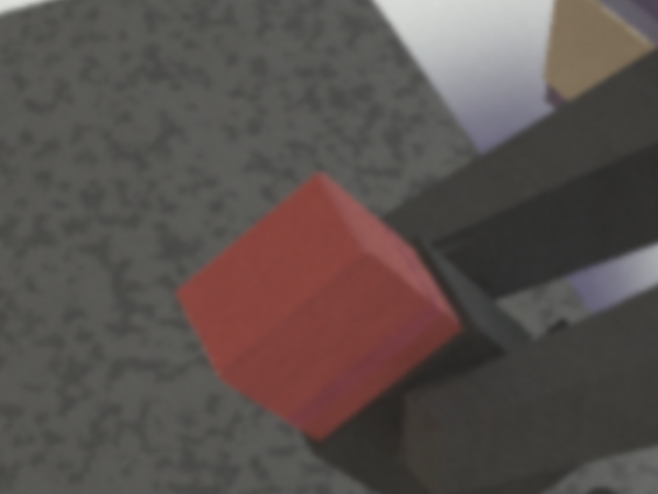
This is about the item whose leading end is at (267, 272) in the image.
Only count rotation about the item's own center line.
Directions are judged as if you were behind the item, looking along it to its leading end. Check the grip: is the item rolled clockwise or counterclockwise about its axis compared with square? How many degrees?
counterclockwise, 9°
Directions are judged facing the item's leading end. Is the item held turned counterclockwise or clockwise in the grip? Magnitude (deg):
clockwise, 9°
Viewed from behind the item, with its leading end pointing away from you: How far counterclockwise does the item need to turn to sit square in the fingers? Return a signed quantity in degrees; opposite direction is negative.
-9
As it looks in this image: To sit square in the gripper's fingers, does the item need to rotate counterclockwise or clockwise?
counterclockwise
